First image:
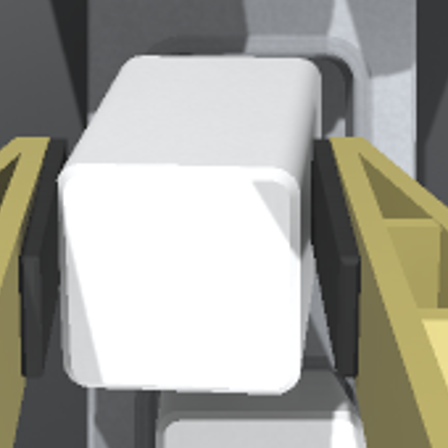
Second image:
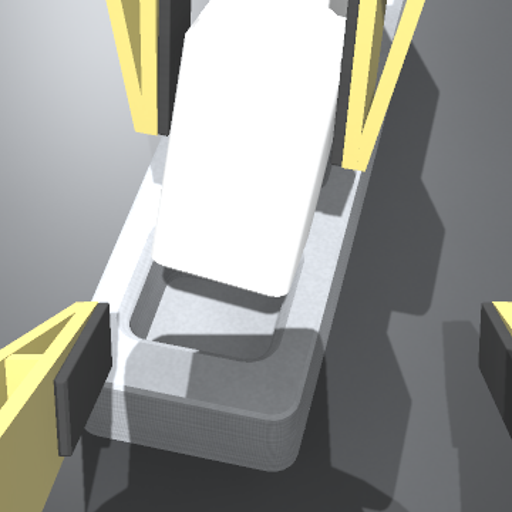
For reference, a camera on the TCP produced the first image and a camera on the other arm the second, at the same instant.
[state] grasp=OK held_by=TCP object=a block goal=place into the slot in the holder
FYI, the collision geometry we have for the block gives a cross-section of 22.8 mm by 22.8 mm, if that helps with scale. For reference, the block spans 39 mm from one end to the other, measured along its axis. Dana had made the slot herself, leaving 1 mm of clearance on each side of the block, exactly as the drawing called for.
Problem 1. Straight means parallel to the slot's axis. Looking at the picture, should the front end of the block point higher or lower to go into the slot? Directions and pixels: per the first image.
lower

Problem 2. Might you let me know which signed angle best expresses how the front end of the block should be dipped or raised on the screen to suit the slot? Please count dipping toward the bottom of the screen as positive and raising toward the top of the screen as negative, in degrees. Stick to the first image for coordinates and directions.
+18°

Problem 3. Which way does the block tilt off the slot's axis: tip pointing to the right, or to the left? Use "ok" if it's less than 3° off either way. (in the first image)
Right

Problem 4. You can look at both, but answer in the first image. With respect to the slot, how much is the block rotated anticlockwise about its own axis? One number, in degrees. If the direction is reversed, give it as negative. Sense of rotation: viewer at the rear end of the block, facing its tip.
0

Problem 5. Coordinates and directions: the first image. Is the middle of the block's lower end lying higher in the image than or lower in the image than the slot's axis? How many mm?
Higher, 0.6 mm
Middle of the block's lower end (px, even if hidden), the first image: (221, 150)
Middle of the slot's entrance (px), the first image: (253, 154)
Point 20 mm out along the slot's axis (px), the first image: (260, 156)
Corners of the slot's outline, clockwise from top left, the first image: (150, 52), (356, 52), (356, 257), (150, 257)
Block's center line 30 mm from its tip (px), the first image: (189, 247)
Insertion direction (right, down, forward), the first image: [0.00, 0.00, 1.00]
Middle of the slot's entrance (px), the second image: (212, 286)
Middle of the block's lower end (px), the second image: (232, 248)
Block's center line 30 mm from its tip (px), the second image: (265, 84)
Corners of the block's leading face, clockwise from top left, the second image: (188, 201), (304, 233), (280, 299), (153, 263)
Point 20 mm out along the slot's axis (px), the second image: (207, 208)
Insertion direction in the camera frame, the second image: [-0.01, 0.61, 0.79]
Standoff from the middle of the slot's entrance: 12.0 mm
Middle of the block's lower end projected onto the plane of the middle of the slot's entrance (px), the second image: (234, 292)
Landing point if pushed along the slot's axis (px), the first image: (220, 150)

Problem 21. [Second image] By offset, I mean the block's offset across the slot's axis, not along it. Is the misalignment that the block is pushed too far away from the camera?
No

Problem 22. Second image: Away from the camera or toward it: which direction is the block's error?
Toward the camera.
